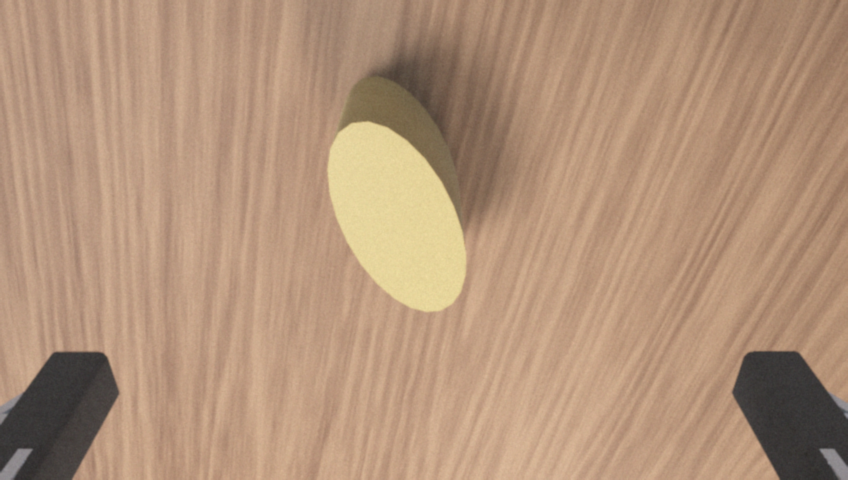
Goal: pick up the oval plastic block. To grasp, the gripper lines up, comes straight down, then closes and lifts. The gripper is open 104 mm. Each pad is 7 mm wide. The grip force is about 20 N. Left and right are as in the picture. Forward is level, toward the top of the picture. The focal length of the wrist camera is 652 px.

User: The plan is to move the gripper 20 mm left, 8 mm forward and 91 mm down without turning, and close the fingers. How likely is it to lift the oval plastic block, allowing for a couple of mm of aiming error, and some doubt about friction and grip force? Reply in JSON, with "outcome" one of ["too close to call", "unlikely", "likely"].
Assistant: {"outcome": "unlikely"}
